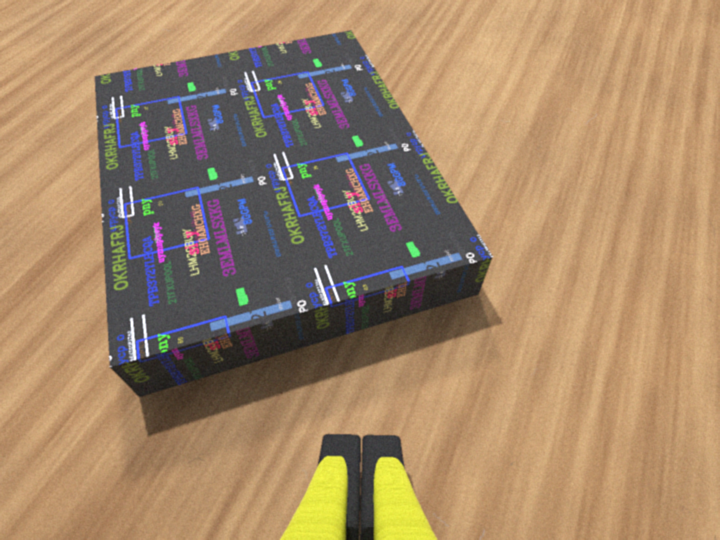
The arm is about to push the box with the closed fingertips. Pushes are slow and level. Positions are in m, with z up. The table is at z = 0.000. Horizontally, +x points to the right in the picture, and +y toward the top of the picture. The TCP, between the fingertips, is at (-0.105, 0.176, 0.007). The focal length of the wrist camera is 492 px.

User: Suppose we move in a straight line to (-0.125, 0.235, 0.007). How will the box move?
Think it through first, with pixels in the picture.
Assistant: The push goes from (361, 457) to (297, 264).
In the picture, it goes mostly up.
The center of mass is at (267, 174). Projected to the push's height, it's at (269, 180).
The push's line passes through the center of mass.
Pushing up, through the center of mass, slides it with almost no turn.
Answer: It slides along with almost no turn.
